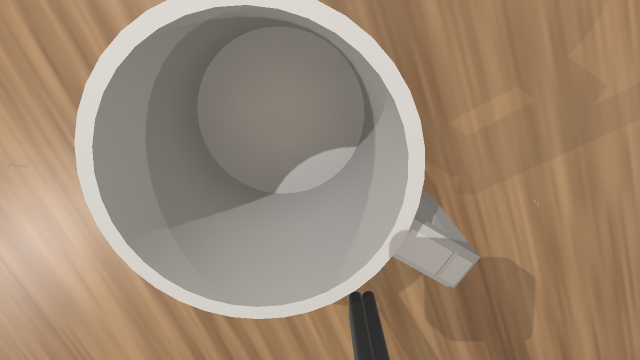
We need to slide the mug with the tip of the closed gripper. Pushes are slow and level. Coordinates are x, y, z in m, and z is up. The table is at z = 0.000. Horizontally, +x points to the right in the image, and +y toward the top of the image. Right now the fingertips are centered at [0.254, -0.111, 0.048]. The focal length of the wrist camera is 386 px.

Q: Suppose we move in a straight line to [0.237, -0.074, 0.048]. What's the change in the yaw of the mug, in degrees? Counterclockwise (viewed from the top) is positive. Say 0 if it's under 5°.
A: 0

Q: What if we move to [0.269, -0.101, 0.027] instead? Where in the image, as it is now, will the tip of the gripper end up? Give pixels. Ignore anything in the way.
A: [394, 245]

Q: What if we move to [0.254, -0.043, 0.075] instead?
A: [387, 109]
